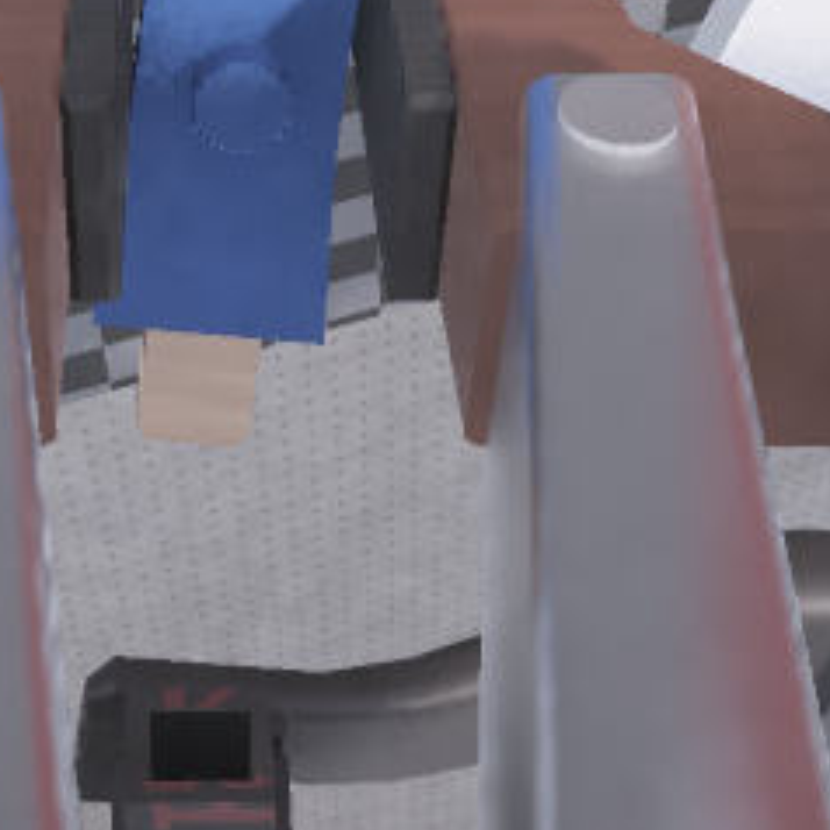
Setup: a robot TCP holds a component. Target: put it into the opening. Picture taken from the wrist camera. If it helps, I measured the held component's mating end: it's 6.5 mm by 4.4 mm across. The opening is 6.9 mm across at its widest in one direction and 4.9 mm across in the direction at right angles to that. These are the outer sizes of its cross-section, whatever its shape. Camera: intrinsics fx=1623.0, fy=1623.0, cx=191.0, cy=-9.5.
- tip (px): (189, 424)
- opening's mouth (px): (198, 744)
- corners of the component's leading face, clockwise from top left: (145, 402), (233, 409), (235, 446), (144, 438)
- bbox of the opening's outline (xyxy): [147, 709, 250, 779]
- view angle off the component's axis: 55.4 degrees
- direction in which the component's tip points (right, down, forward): [-0.11, 0.93, 0.34]
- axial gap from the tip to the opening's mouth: 28.9 mm
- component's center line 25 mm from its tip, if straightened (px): (179, 97)
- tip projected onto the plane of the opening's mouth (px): (198, 694)
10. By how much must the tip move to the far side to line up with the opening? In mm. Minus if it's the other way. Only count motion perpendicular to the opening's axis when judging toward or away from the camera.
-3.6
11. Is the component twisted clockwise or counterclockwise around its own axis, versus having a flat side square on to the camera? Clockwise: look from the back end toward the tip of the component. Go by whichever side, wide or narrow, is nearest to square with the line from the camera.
counterclockwise
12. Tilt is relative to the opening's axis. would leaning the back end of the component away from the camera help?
no
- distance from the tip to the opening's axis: 3.6 mm
